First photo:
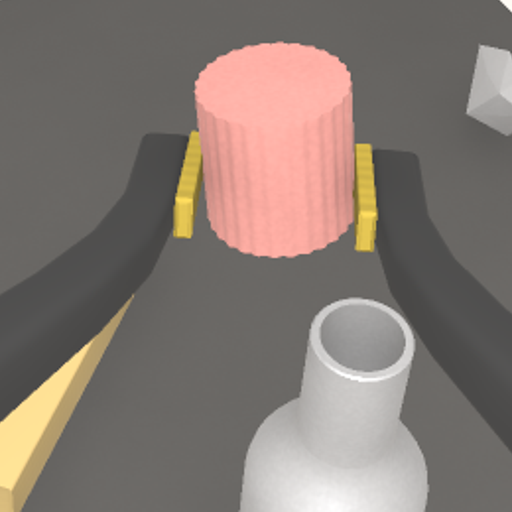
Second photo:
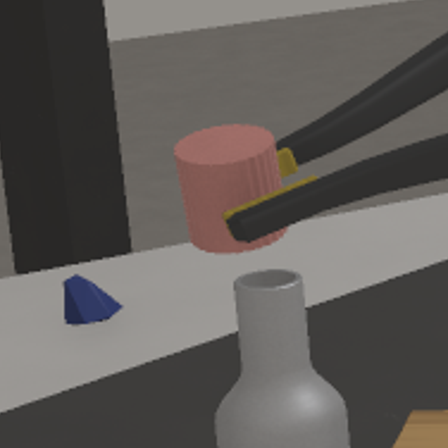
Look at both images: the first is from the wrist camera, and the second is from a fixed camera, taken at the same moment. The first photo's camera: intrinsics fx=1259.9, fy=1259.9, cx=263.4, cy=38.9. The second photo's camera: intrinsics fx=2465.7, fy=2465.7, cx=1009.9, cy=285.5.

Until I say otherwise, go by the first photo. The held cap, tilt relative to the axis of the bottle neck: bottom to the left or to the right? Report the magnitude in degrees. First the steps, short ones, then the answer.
Bottom at (281, 209)
20 mm back along its center line: (272, 82)
If it were straight, that would be at (295, 92)
The difference has a component of 24.8 px to the left
At about 8.02 px/mm, that's 24.8 / 8.02 = 3.1 mm
Its back end leans asin(3.1 / 20) = 9° that way, so its bottom points to the right
So: 9° right

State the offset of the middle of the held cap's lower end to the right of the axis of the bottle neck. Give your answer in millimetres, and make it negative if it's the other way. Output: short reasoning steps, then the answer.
Bottom at (281, 209), bottle neck at (362, 337)
Gap along the axis ≈ 15.0 mm
Pushed straight on, it lands at (272, 286)
Its miss has a component of 96.9 px to the left
Scale that way ≈ 7.27 px/mm
Offset = 96.9 / 7.27 = 13.3 mm
So: -13.3

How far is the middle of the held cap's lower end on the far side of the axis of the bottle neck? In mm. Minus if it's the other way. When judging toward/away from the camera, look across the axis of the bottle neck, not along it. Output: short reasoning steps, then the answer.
The first photo: bottom at (281, 209), bottle neck at (362, 337)
The second photo: bottom at (239, 232), bottle neck at (268, 279)
Let g be the gap along the axis, d the offset away from the first photo's camera, and s the offset to the right in the first photo
s ≈ -13.3 mm
In the first photo it looks 14.1 mm out along the axis: 0.66 g + 0.75 d + 0.04 s = 14.1
In the second photo it looks 10.2 mm out along the axis: 0.96 g - 0.03 d + 0.29 s = 10.2
Solving: g = 14.8 mm, d = 6.4 mm
So: 6.4

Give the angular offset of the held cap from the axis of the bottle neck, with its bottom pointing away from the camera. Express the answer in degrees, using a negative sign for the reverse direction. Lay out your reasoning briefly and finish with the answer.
Bottom at (281, 209)
20 mm back along its center line: (272, 82)
If it were straight, that would be at (295, 92)
The difference has a component of 8.1 px further from the camera
At about 5.02 px/mm, that's 8.1 / 5.02 = 1.6 mm
Its back end leans asin(1.6 / 20) = 5° that way, so its bottom points nearer to the camera
So: -5
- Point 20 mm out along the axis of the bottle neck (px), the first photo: (382, 232)
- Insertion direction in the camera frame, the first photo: [-0.08, 0.80, 0.59]
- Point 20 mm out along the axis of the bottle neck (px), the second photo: (259, 189)
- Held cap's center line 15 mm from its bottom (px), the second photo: (227, 166)
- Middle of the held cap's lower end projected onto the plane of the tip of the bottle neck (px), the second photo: (246, 300)
